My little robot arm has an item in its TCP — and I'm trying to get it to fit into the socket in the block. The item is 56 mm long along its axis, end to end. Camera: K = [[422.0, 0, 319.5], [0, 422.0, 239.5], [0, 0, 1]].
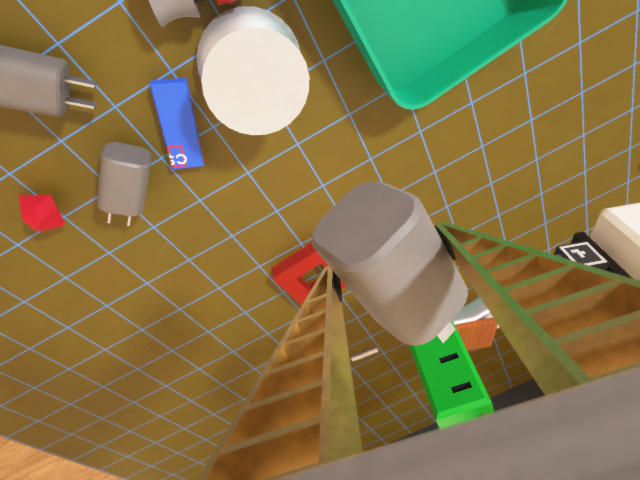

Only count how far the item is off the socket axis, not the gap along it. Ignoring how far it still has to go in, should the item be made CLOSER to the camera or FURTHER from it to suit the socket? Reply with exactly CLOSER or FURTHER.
CLOSER
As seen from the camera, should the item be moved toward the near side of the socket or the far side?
near
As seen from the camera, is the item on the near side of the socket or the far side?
far
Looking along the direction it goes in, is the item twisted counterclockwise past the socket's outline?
Yes.
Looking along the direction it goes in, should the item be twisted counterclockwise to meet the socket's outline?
No.
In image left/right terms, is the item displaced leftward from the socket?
Yes
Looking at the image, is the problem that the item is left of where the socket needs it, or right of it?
It's left of it.
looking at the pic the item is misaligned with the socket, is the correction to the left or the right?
to the right
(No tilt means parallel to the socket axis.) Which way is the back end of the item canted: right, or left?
It's canted left.
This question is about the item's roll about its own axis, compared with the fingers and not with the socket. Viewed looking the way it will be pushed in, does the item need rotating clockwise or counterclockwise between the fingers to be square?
clockwise
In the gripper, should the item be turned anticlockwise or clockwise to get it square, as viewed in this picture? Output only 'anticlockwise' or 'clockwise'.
clockwise
